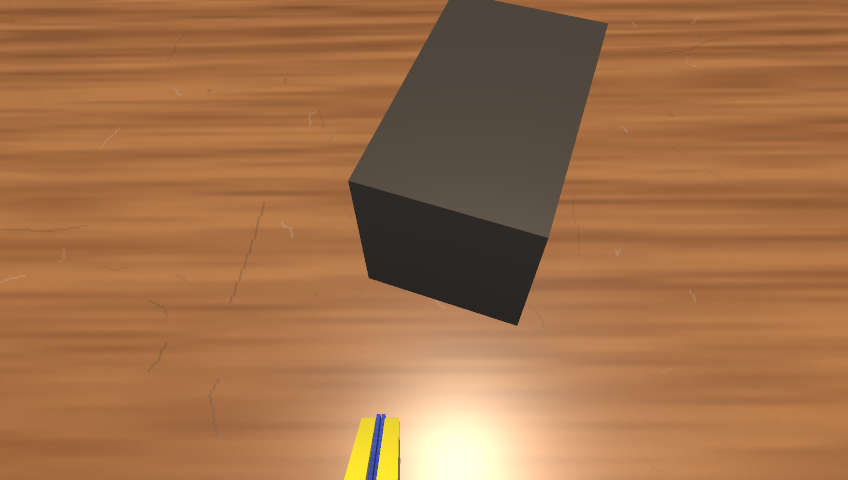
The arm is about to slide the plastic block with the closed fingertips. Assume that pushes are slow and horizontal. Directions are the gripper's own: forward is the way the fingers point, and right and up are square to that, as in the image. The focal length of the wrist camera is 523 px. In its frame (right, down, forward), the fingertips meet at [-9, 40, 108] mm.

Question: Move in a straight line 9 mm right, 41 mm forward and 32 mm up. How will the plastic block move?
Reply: It slides, and turns clockwise by about 10° (seen from above).

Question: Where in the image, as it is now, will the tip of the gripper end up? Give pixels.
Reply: [424, 224]
